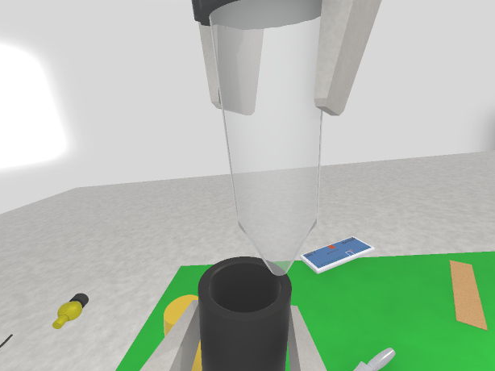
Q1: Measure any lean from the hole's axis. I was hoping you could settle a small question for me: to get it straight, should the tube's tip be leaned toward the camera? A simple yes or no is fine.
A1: Yes
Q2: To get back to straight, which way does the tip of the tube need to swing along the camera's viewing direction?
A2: Toward the camera
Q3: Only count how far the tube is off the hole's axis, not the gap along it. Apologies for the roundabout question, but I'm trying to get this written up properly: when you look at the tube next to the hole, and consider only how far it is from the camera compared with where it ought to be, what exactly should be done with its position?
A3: Move it farther from the camera
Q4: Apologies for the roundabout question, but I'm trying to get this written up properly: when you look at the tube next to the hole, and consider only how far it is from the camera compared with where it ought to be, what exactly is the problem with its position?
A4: It's too close to the camera
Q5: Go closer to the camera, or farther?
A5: Farther.
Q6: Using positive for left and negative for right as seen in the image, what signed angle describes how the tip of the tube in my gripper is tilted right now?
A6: -5.5°
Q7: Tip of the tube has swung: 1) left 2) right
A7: 2
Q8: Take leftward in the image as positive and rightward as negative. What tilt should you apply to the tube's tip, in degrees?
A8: 5.5°
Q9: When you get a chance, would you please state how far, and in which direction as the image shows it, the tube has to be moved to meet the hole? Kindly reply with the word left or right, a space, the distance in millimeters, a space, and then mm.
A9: left 12.2 mm
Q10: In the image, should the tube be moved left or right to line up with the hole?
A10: Left
